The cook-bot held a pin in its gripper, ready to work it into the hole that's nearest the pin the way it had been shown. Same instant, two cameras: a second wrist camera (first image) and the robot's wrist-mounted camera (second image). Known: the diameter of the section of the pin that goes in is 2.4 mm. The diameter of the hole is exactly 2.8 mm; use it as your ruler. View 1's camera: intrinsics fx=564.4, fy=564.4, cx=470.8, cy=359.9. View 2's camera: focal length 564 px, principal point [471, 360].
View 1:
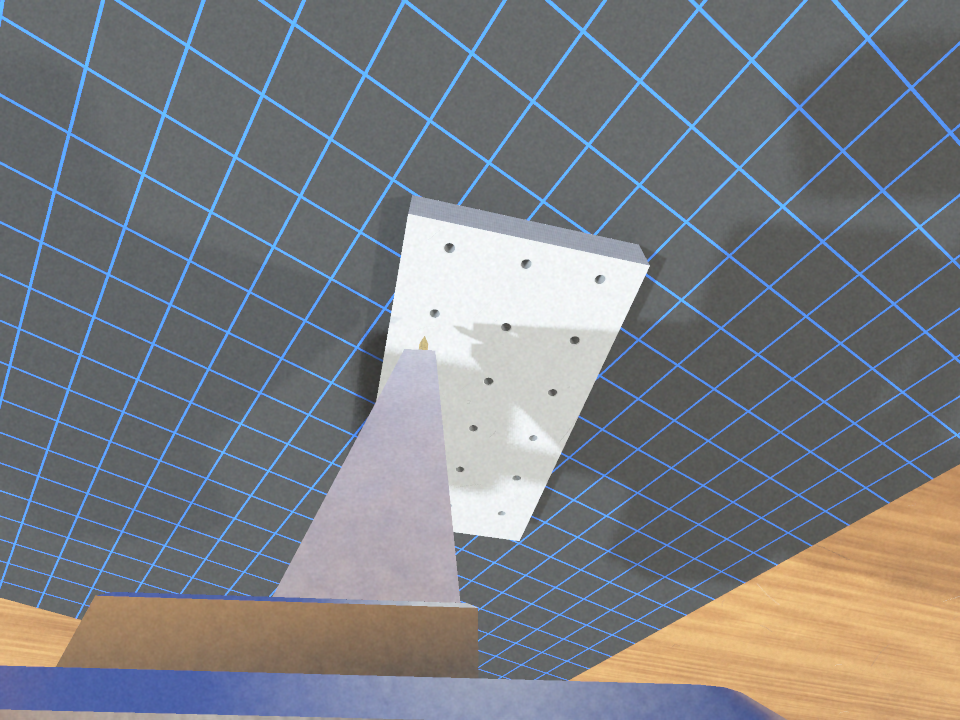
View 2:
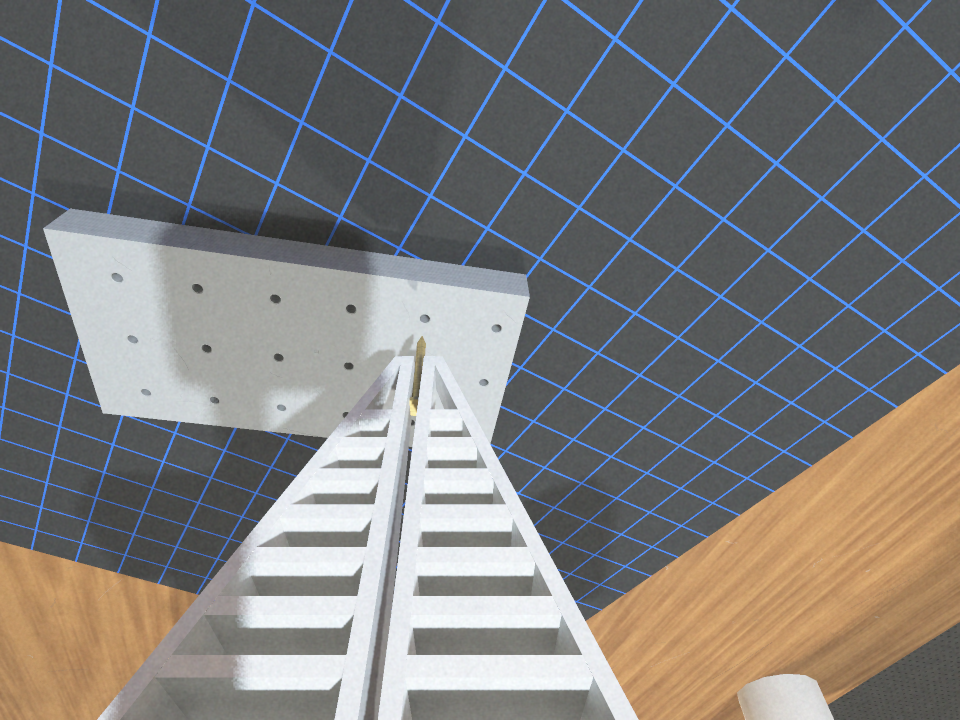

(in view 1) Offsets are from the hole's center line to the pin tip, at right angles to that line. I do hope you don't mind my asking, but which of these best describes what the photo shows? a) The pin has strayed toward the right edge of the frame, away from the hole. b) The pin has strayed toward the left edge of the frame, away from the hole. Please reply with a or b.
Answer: b

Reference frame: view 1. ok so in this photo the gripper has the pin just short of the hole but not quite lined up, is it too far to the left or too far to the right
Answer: too far to the left

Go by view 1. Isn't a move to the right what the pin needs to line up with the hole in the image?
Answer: Yes
